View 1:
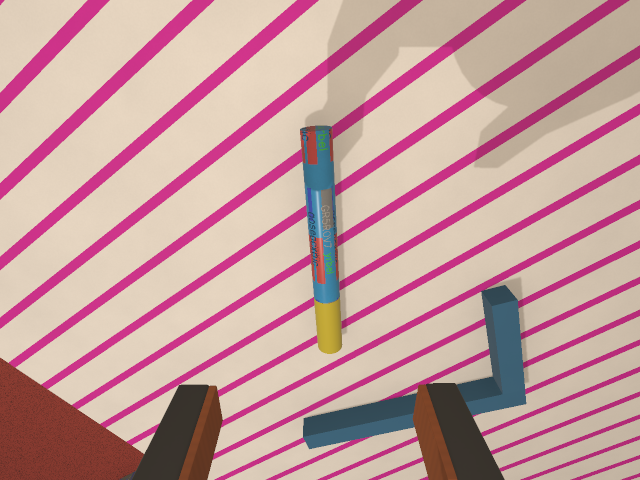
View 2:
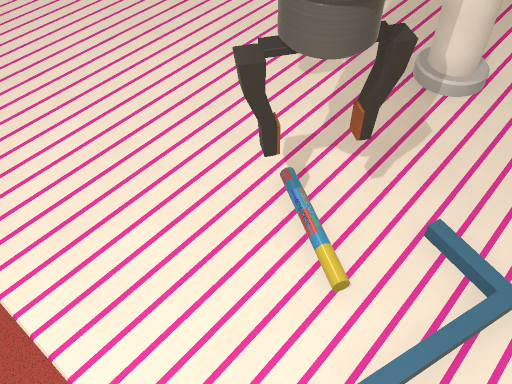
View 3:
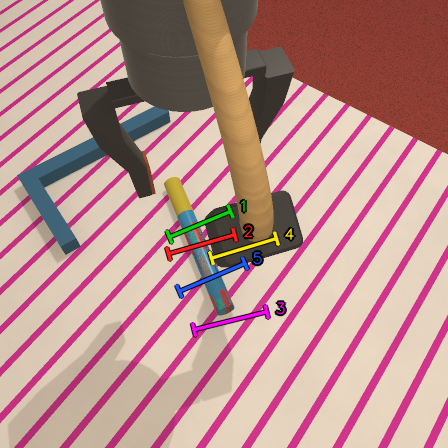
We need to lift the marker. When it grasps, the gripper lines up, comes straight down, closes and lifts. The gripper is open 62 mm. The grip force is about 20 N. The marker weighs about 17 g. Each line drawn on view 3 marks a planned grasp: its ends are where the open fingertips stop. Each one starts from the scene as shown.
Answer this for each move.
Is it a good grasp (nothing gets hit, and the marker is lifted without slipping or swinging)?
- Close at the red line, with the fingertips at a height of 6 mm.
Yes.
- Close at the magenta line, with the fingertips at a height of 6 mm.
No.
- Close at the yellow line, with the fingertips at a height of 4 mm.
No.
